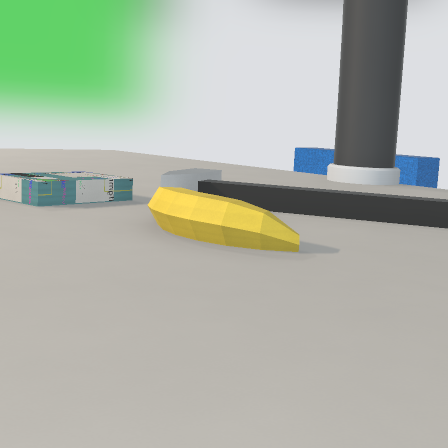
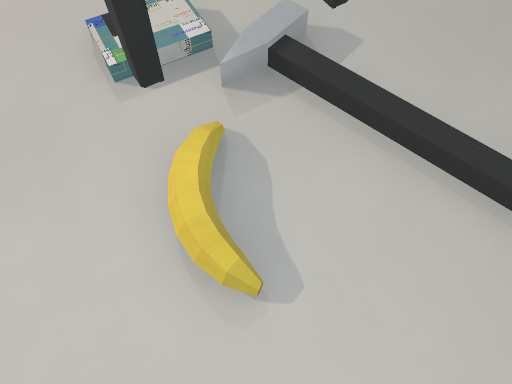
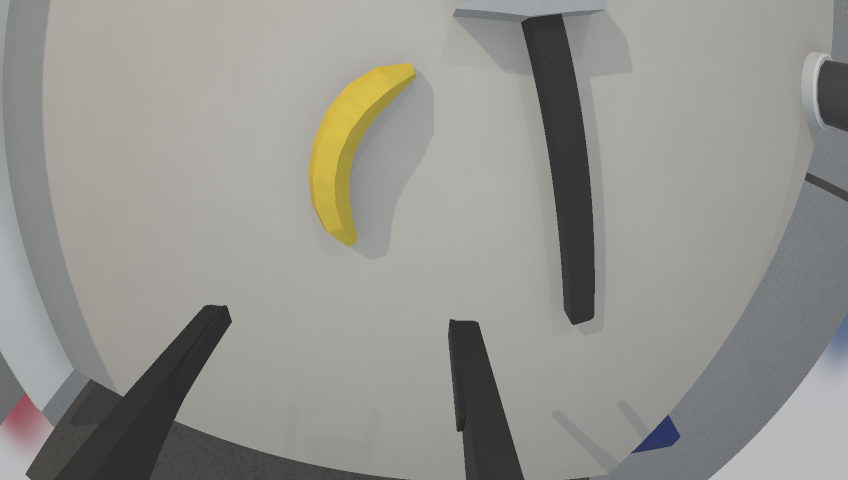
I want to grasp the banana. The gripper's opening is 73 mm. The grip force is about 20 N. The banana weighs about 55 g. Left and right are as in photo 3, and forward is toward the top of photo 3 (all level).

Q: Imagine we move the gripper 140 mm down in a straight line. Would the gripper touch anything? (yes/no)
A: yes
